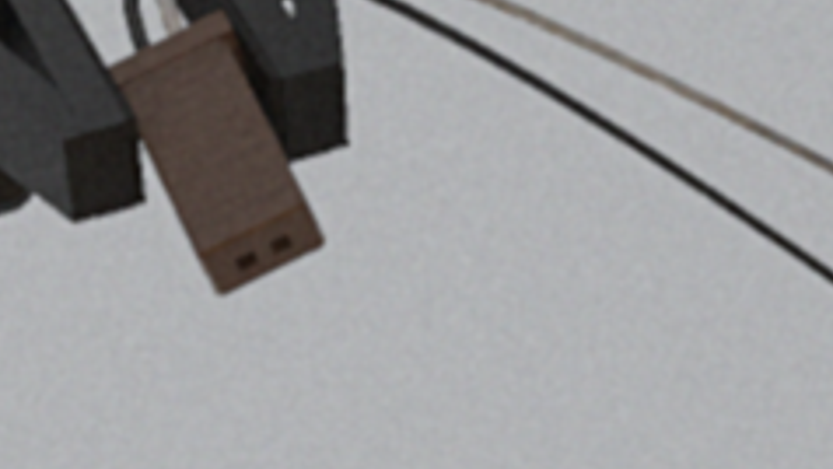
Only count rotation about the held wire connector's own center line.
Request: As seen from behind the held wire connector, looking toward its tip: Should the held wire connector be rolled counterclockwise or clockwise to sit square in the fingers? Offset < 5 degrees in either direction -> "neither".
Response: counterclockwise
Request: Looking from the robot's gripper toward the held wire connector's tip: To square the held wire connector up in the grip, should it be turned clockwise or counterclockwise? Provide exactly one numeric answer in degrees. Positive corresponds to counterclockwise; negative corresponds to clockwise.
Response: 17
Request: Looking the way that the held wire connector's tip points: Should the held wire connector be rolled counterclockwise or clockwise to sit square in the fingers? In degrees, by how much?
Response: 17 degrees counterclockwise
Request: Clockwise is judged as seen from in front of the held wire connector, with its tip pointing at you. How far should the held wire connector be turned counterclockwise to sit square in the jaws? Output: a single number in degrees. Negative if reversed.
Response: -17
